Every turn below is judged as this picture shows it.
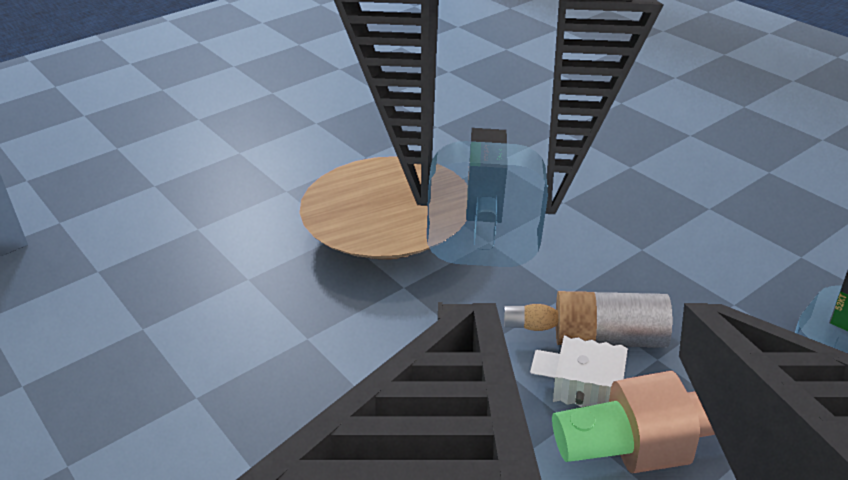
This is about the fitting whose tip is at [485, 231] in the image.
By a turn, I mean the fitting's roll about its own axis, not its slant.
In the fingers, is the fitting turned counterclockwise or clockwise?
Clockwise
